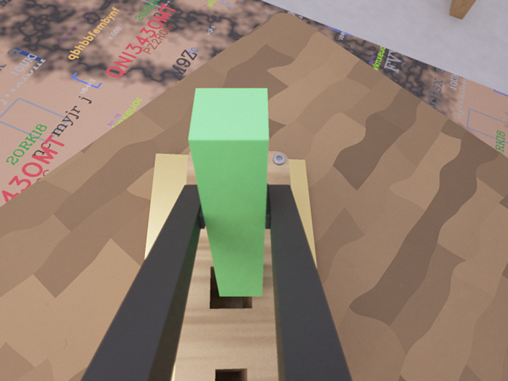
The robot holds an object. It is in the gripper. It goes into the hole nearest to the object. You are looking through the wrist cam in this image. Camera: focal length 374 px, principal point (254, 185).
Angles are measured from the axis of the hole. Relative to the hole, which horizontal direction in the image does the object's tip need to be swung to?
Left

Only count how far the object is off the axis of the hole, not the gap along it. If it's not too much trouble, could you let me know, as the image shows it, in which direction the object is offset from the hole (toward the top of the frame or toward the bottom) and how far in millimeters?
Toward the top of the frame, 3.9 mm

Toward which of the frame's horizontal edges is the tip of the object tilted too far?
Toward the bottom edge

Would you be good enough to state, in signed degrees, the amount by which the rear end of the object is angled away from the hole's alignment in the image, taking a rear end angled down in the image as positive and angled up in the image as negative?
-9°

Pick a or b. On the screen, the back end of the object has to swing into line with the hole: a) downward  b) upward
a

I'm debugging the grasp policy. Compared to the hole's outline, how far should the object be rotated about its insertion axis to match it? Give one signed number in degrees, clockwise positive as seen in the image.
-2°

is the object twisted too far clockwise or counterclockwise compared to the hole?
clockwise

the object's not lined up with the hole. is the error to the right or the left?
to the right

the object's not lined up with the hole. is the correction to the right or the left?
to the left

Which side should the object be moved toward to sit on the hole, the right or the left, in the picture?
left
